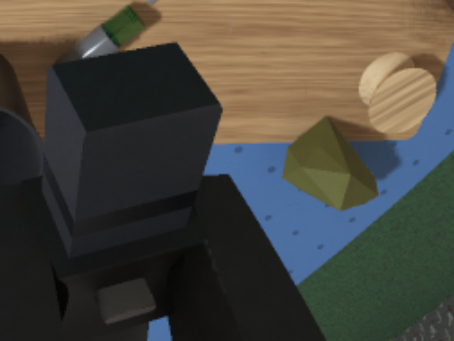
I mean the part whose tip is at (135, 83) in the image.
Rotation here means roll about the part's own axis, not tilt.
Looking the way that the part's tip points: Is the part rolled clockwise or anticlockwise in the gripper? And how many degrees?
11° clockwise
